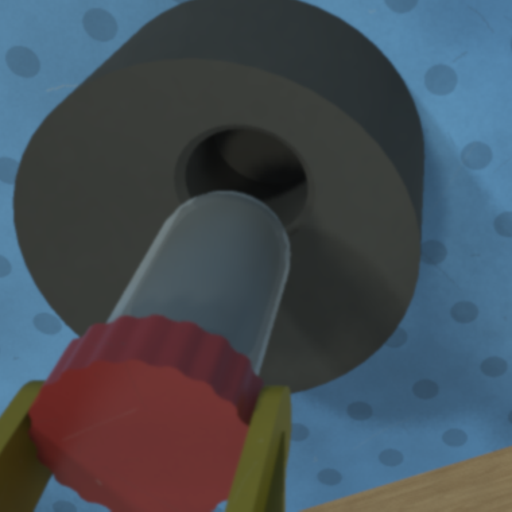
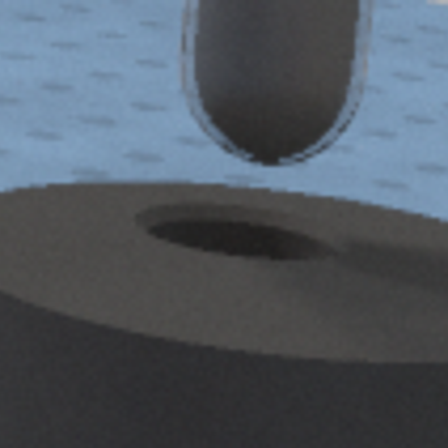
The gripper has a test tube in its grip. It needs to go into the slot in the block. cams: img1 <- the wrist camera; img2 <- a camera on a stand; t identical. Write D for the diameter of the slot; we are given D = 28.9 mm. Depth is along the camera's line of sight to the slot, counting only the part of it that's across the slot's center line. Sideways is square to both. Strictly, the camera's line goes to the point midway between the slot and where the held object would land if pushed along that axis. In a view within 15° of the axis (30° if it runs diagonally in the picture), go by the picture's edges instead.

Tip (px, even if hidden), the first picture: [238, 222]
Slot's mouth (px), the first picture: [245, 188]
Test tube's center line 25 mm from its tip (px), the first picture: [209, 289]
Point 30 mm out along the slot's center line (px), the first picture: [212, 261]
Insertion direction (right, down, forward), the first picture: [0.01, -0.49, 0.87]
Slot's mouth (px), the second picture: [243, 230]
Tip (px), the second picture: [264, 161]
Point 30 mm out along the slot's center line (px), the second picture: [261, 23]
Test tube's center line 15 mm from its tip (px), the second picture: [274, 57]
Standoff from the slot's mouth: 10.8 mm
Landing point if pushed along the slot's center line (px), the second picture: [257, 235]
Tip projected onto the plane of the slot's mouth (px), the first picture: [248, 198]
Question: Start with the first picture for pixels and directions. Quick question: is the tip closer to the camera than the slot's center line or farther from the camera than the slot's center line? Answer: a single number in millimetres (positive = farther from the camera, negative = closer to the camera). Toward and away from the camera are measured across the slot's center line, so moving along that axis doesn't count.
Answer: 2.2
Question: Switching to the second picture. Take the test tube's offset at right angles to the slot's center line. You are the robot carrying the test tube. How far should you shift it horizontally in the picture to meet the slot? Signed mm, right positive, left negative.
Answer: -2.2 mm
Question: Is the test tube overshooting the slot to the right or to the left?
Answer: right
